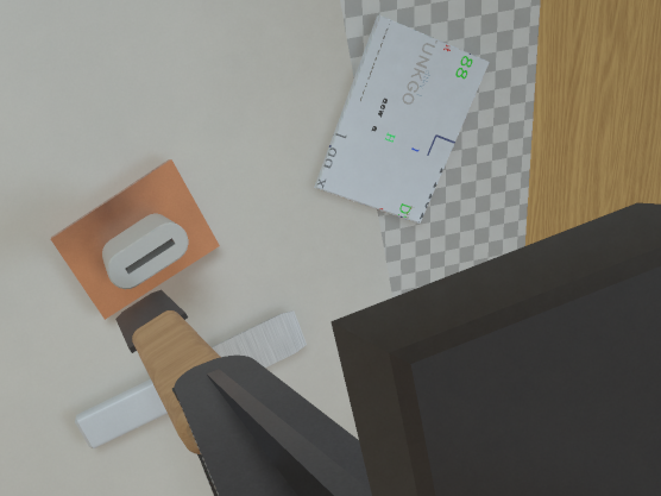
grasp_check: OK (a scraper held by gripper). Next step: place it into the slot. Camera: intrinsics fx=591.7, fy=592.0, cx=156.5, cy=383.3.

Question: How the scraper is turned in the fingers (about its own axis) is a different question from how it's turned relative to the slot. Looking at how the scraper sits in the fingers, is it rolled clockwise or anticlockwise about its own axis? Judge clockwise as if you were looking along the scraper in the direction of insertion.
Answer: Anticlockwise
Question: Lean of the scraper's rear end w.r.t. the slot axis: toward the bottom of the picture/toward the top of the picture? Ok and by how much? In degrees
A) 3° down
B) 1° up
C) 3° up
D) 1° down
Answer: C
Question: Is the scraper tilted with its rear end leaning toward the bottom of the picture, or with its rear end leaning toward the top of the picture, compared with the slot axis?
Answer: Up
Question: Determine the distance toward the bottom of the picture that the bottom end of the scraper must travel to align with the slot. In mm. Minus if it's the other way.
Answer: -21.3
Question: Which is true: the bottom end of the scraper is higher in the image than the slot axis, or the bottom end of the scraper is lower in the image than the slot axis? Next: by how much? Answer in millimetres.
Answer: Lower, 21.3 mm
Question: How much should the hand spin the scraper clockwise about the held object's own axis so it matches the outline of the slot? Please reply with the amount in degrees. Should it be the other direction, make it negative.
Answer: 0
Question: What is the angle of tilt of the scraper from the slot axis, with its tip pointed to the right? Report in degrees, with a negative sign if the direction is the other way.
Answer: -1
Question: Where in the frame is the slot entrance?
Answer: [150, 256]
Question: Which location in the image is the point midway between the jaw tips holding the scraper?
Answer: [218, 402]
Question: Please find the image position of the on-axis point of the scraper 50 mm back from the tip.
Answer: [153, 325]
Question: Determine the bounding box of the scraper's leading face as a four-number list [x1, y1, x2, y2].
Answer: [122, 292, 152, 313]
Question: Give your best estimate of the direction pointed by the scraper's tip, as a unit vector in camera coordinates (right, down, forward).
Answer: [-0.16, -0.30, 0.94]
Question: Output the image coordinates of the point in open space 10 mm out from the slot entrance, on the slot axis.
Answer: [152, 259]
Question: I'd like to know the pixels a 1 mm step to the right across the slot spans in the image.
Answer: 2.2
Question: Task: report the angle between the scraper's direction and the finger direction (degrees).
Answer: 2°
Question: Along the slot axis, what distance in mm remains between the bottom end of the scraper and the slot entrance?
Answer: Can't tell exactly when looking along the axis: probably 0 to 18 mm. A side view would settle it.
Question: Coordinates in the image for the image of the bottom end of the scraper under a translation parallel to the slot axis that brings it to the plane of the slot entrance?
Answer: [137, 302]
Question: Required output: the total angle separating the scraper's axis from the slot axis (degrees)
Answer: 3°
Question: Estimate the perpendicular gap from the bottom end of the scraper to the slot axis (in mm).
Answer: 22.2 mm
